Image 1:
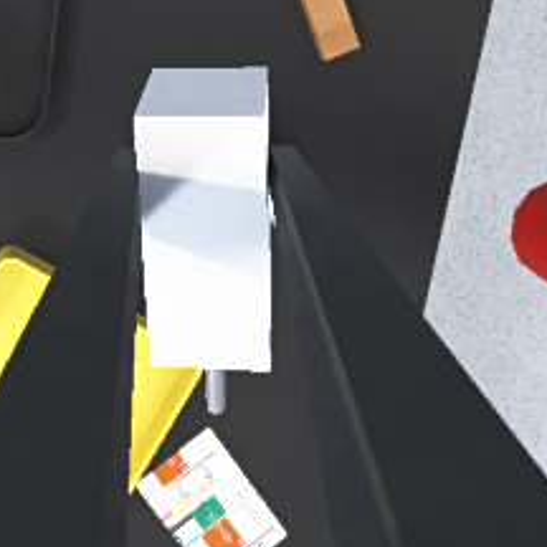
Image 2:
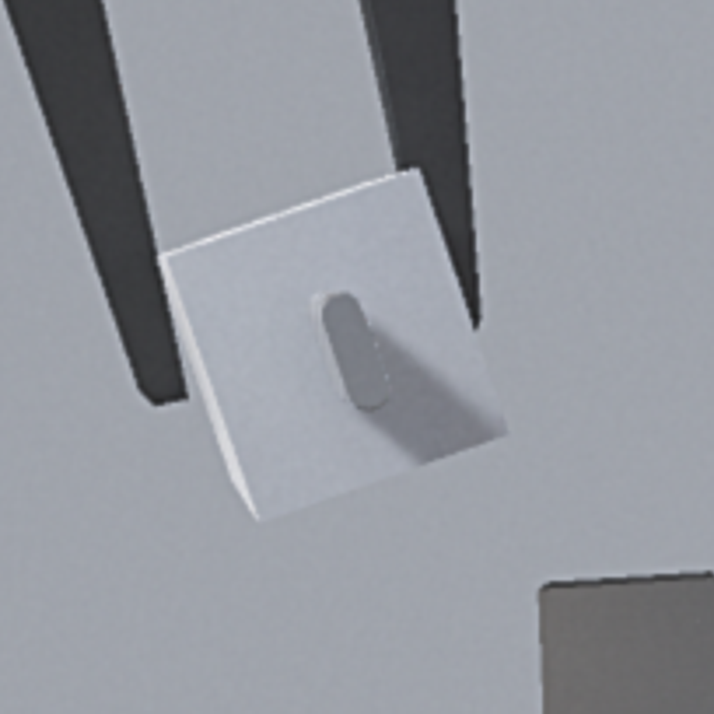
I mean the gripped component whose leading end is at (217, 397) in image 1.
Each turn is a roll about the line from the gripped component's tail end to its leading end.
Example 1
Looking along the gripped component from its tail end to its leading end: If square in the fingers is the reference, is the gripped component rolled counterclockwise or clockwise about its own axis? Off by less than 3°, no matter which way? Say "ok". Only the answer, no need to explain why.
Clockwise
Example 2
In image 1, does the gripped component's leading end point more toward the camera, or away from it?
Away
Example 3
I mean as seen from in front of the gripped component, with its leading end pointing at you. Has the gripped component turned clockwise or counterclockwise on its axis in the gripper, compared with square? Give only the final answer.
Counterclockwise
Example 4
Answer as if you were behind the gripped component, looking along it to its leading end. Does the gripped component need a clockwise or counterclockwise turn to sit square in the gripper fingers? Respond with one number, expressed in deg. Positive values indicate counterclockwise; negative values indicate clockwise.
+7
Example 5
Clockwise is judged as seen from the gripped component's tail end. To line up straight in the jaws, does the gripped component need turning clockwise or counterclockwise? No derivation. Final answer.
Counterclockwise
